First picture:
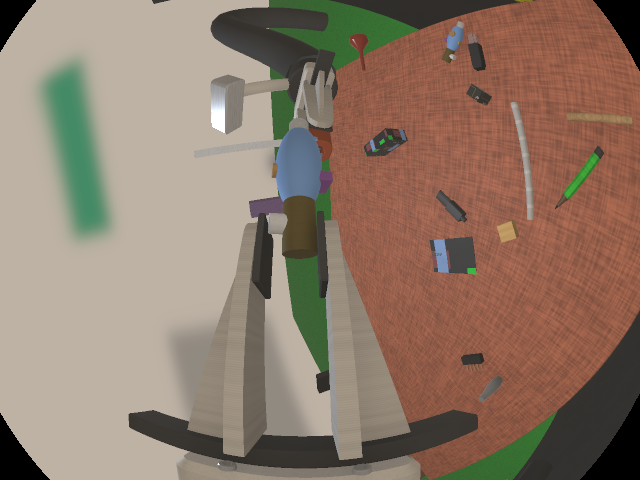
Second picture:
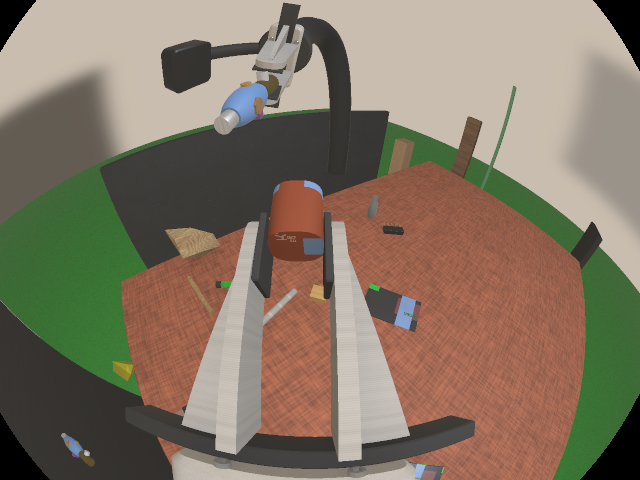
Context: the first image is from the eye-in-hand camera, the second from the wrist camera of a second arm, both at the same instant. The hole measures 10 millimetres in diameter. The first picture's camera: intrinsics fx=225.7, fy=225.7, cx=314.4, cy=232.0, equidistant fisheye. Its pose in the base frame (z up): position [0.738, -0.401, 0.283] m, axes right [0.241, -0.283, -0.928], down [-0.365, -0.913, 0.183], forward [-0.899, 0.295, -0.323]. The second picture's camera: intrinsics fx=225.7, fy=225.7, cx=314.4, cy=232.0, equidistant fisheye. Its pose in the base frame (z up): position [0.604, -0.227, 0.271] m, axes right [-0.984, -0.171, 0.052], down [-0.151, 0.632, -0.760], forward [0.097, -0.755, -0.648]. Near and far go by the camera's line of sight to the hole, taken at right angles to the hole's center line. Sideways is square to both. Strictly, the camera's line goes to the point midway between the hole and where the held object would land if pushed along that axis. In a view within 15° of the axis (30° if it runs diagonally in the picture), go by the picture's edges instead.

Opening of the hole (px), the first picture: [317, 151]
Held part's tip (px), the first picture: [298, 124]
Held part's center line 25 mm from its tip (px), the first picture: [298, 162]
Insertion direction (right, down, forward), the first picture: [-0.04, -0.85, 0.53]
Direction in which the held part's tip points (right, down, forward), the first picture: [-0.04, -0.93, 0.36]
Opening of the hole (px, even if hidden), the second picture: [299, 199]
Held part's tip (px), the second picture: [222, 126]
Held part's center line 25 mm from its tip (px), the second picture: [244, 105]
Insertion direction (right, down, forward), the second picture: [0.00, 0.84, -0.54]
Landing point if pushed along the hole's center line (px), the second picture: [200, 167]
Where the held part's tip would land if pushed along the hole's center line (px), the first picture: [299, 101]

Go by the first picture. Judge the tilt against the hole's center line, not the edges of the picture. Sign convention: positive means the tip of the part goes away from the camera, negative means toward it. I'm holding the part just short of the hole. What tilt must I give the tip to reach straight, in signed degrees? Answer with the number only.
11

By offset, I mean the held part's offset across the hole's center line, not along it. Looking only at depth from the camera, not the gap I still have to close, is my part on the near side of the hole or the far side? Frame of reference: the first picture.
It's on the near side.

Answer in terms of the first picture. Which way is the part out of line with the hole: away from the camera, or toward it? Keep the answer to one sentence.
It is out of line toward the camera.
